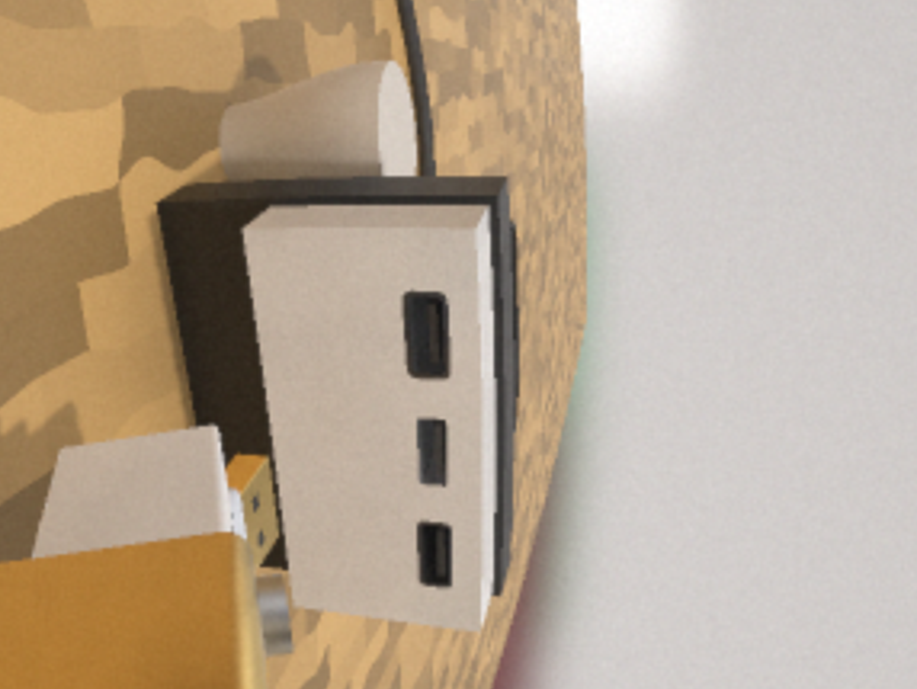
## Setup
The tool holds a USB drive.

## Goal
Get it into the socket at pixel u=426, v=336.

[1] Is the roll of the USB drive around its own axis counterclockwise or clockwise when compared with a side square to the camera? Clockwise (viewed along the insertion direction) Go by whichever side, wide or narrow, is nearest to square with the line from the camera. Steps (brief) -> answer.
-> Across its leading end, its midline runs from (242, 493) to (274, 496)
Square to the camera, that would run from (243, 485) to (272, 505)
So it's rolled about 36° counterclockwise
Final answer: counterclockwise
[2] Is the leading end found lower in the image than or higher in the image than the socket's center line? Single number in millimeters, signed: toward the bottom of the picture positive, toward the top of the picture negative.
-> +9.2
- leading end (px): (258, 495)
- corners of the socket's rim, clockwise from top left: (407, 296), (441, 297), (445, 374), (412, 372)
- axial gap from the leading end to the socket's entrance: 38.1 mm
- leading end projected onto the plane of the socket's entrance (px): (343, 371)
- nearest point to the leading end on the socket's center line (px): (360, 458)
